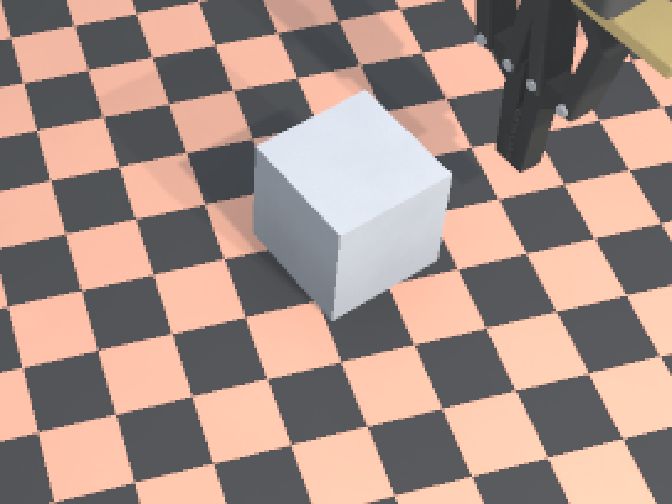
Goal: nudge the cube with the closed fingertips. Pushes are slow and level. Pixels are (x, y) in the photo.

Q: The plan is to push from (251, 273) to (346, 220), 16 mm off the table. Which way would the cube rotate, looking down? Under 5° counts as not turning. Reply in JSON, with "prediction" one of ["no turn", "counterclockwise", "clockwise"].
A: {"prediction": "no turn"}

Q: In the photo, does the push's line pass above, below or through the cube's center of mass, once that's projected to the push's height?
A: Through it

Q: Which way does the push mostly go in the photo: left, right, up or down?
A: right
